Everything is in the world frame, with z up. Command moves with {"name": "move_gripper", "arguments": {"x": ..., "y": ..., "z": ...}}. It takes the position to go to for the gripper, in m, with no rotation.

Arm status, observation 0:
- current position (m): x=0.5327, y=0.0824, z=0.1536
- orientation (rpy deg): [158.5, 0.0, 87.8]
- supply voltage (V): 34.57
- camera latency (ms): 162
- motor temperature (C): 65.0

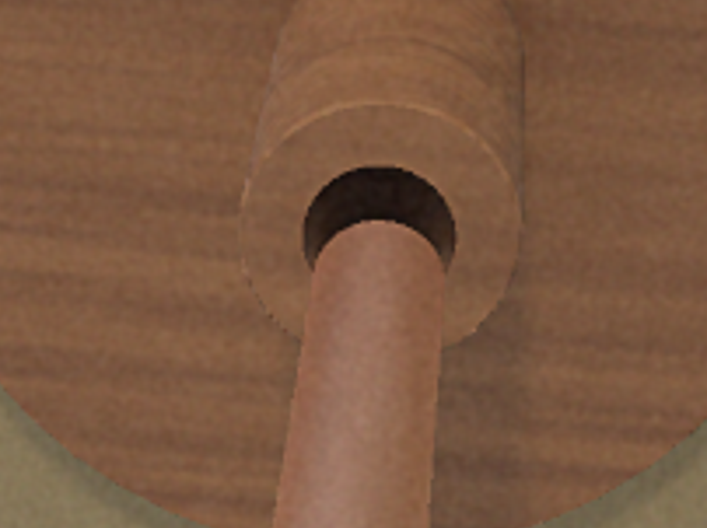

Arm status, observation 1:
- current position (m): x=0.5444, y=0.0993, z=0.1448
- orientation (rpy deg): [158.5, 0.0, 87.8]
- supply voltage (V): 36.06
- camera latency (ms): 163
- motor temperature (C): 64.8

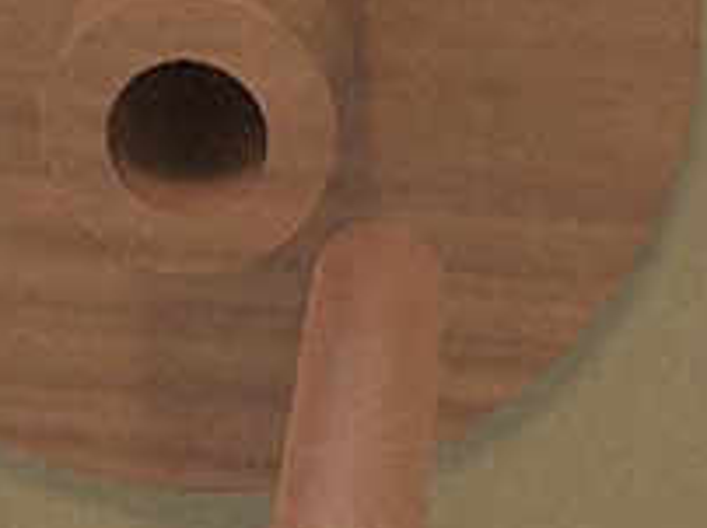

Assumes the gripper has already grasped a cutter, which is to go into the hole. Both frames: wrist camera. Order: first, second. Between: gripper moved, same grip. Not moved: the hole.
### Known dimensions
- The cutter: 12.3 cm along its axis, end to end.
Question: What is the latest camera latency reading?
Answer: 163 ms
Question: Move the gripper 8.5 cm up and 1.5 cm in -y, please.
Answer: {"name": "move_gripper", "arguments": {"x": 0.5444, "y": 0.0843, "z": 0.2298}}
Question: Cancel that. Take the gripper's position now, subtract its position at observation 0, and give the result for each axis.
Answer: x=0.0117, y=0.0169, z=-0.0088
